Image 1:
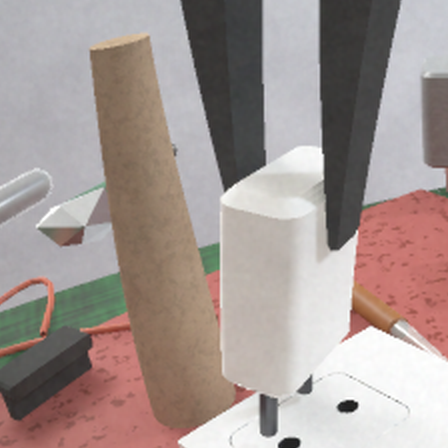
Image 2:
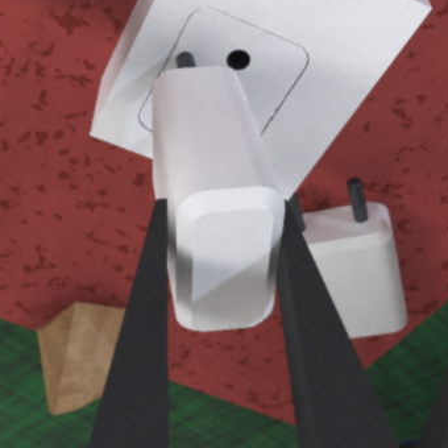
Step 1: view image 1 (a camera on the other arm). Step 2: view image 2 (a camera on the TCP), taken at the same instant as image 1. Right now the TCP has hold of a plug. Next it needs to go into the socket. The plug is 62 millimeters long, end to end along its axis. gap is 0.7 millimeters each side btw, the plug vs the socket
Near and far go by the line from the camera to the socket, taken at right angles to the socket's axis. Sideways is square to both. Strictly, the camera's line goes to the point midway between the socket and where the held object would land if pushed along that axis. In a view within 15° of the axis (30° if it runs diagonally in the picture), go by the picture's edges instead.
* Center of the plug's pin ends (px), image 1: (286, 411)
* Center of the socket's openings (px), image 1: (319, 425)
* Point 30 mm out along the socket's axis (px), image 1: (300, 317)
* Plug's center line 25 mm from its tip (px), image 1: (288, 324)
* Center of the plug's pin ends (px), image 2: (184, 93)
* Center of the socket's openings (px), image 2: (220, 90)
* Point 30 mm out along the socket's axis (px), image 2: (219, 169)
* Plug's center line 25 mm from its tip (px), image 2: (199, 153)
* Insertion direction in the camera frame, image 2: [0.07, -0.67, 0.74]
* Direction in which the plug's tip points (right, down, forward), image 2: [-0.11, -0.62, 0.77]
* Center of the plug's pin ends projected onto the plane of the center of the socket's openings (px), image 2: (184, 88)
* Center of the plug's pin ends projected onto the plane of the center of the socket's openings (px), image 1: (288, 418)

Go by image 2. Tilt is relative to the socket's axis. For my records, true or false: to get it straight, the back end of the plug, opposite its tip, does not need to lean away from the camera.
False

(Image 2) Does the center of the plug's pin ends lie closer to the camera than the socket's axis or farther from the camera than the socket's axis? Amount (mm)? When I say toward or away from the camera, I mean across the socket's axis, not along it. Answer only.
0.3 mm closer

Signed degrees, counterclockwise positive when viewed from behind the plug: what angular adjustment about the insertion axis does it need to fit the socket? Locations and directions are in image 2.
-24

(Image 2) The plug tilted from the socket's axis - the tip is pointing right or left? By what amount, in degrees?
10° left

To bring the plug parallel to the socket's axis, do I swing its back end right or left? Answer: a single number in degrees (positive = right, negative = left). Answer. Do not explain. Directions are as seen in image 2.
-10

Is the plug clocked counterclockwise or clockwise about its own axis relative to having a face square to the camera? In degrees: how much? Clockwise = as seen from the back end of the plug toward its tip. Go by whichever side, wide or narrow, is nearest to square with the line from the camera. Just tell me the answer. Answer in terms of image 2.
13° clockwise

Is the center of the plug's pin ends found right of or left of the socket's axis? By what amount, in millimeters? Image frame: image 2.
8.8 mm left

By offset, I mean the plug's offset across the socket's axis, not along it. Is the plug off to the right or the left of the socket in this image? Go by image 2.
The left
